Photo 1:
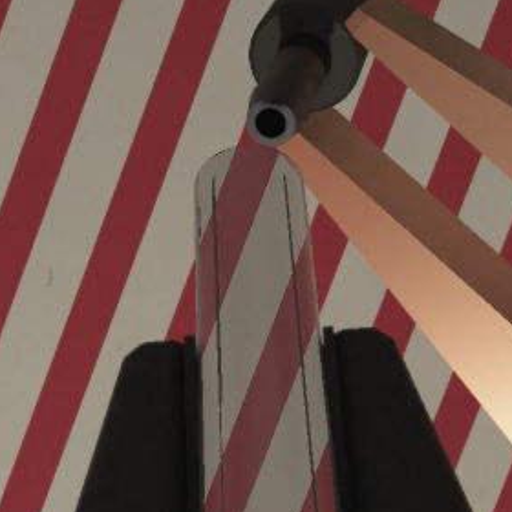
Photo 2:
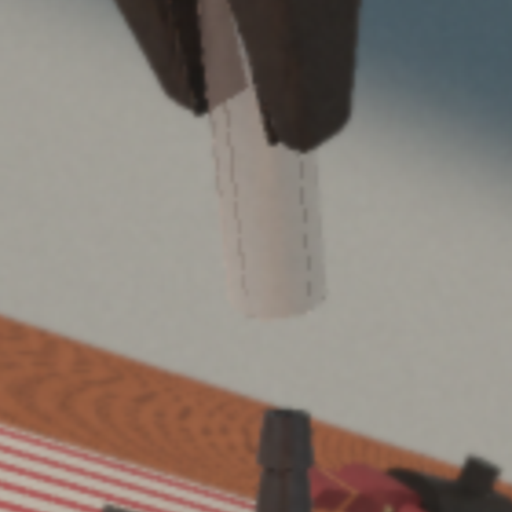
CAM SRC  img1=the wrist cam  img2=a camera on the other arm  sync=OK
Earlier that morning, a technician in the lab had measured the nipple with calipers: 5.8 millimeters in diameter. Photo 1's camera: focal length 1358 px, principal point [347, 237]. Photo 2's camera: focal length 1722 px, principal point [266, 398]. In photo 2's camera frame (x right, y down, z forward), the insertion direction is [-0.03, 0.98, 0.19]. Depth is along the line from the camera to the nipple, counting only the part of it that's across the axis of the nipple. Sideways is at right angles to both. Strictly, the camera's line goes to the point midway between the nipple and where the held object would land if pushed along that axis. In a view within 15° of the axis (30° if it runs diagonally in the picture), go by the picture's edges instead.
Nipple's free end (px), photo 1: [270, 123]
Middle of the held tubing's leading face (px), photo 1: [249, 185]
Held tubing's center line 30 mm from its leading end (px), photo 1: [267, 474]
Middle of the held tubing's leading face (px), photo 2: [278, 296]
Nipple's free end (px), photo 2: [286, 413]
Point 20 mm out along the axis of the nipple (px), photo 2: [293, 204]
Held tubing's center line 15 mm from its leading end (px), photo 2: [264, 150]
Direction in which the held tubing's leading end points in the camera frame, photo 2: [0.08, 0.84, 0.54]
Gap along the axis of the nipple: 1.13 cm
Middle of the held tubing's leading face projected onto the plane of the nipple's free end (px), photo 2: [274, 415]
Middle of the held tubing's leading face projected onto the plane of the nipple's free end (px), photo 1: [272, 140]
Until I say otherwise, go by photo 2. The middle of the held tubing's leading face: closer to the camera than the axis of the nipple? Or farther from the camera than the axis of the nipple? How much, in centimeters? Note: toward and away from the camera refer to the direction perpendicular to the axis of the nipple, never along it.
Closer, 0.12 cm
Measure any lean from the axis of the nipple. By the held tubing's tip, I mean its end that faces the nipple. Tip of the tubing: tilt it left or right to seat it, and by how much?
Left by 6°
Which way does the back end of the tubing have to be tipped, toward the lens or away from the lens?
Away from the lens
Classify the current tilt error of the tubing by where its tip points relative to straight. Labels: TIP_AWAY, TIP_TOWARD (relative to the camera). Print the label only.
TIP_AWAY
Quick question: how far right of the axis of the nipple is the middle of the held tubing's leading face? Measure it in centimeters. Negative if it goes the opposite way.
-0.11
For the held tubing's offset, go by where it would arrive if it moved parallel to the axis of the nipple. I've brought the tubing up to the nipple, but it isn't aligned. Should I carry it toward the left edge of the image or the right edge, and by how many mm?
The right edge, 1.1 mm
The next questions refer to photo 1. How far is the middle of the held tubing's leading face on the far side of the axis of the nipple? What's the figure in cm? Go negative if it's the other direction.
0.14
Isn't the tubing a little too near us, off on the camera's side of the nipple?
No
